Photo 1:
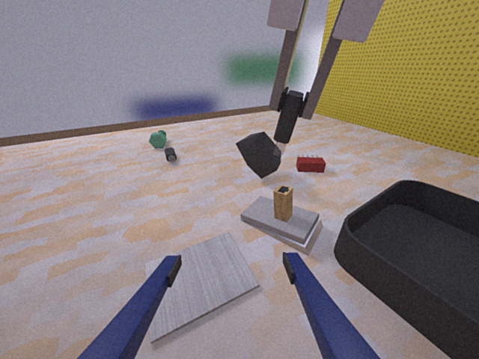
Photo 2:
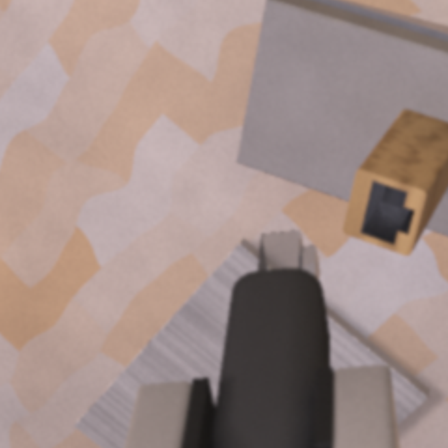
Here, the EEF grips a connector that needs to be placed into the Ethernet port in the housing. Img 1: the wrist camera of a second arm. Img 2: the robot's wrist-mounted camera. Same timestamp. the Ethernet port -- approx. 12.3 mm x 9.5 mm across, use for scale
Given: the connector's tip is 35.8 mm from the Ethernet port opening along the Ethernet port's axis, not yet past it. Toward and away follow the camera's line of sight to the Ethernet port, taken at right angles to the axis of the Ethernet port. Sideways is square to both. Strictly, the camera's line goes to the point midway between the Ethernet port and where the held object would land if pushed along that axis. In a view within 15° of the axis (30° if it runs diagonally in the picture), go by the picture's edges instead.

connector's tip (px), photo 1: (277, 152)
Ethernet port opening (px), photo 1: (283, 189)
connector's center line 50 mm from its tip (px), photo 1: (294, 98)
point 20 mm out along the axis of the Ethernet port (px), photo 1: (282, 171)
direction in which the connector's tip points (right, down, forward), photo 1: [-0.13, 0.74, 0.66]
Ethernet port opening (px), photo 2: (383, 213)
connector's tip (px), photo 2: (285, 259)
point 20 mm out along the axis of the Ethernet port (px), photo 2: (352, 260)
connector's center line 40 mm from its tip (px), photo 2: (273, 430)
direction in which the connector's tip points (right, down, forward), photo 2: [0.03, -0.42, 0.91]
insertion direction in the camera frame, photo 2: [0.35, -0.31, 0.89]
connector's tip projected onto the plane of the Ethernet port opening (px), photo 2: (350, 174)
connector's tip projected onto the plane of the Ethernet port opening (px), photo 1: (278, 184)
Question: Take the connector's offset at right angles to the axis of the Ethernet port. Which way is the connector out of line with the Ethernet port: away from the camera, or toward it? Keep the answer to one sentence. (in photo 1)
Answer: It is out of line away from the camera.
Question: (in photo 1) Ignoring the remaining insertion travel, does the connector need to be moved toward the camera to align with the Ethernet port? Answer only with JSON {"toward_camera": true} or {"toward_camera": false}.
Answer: {"toward_camera": true}
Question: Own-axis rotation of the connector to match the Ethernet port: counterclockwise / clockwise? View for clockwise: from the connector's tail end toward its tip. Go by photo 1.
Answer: clockwise
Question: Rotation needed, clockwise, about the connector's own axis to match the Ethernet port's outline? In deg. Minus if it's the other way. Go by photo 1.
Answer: 17.5
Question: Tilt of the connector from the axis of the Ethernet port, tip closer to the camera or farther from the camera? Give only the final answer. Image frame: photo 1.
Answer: farther
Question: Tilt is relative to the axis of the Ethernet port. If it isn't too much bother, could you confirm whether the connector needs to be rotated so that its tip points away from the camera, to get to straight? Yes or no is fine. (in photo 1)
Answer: No
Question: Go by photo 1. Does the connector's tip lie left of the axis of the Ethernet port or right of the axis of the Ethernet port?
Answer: left
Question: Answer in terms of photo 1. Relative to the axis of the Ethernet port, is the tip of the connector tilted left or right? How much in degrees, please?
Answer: left, 16.0°
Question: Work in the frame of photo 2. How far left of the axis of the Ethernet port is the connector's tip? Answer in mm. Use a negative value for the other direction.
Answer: 10
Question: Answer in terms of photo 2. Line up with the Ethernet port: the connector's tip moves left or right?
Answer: right
